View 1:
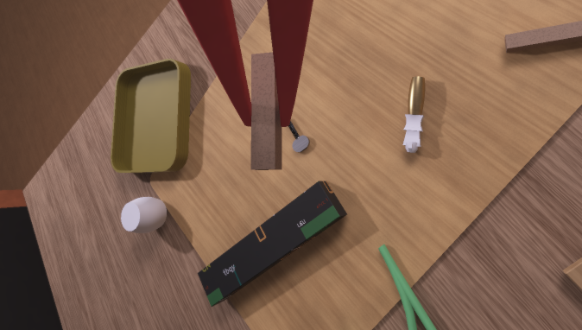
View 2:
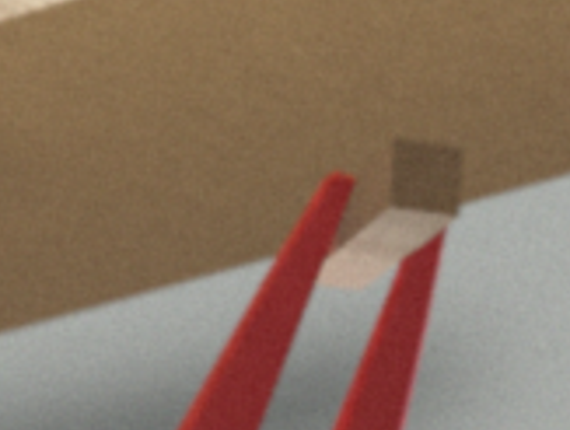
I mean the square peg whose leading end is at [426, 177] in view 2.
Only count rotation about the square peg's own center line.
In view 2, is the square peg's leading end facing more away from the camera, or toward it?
Toward

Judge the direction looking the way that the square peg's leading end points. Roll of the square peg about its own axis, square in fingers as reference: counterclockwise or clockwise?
Clockwise

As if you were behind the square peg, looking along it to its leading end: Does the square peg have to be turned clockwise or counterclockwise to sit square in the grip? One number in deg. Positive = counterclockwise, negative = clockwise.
12

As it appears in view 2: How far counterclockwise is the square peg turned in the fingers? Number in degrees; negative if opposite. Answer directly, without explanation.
12

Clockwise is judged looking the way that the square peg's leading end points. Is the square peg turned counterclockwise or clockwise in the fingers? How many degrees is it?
12° clockwise
